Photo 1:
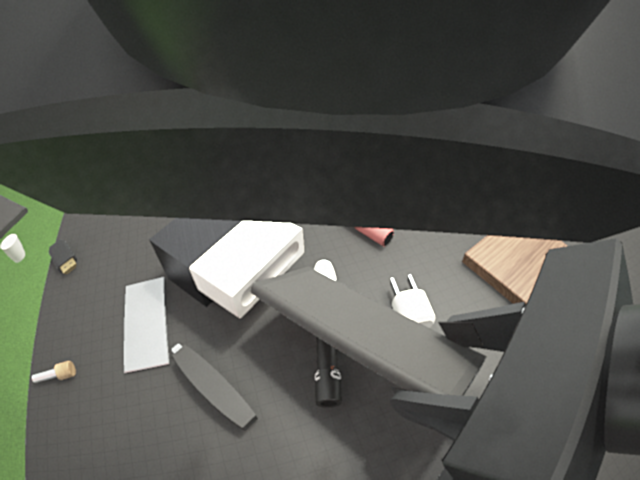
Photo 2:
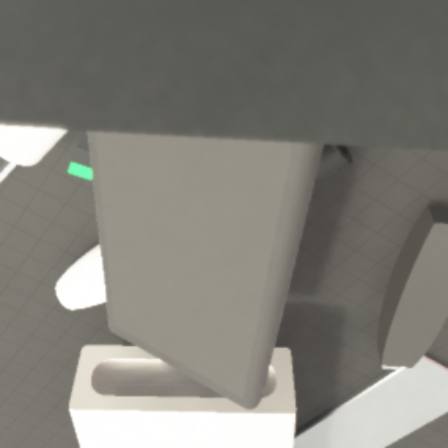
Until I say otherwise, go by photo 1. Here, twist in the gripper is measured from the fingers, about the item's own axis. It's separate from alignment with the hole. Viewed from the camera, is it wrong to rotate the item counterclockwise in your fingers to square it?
No
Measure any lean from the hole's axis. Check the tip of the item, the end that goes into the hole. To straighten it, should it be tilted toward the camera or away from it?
Toward the camera
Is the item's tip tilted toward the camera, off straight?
No.
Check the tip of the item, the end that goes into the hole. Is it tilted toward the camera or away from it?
Away from it
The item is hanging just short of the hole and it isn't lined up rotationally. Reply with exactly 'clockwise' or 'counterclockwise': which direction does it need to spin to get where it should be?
counterclockwise
